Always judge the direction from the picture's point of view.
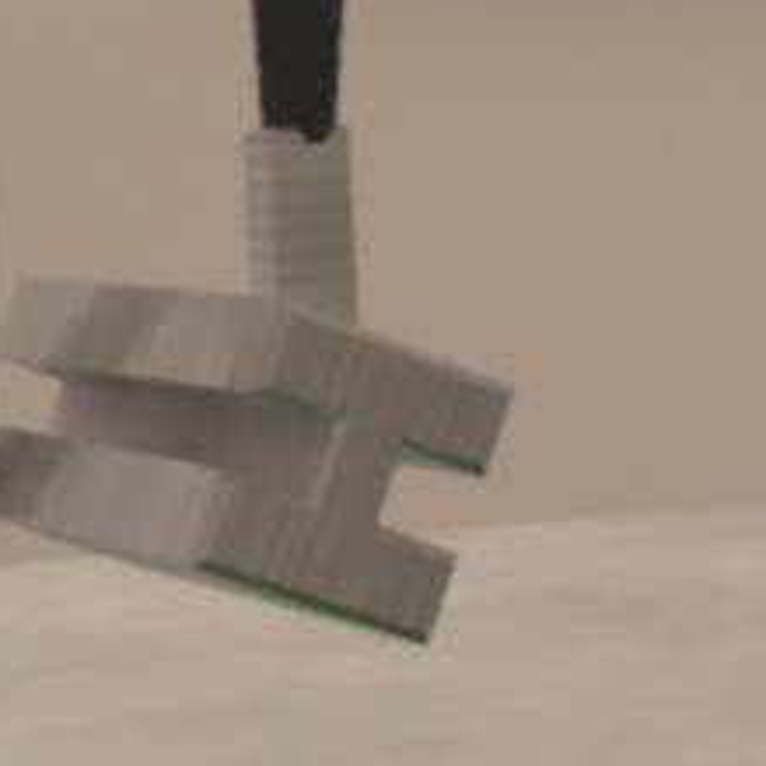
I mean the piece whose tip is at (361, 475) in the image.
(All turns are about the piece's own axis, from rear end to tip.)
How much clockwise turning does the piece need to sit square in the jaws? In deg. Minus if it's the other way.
-25

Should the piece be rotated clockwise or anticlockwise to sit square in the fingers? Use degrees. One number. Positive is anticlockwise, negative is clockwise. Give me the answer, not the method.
25
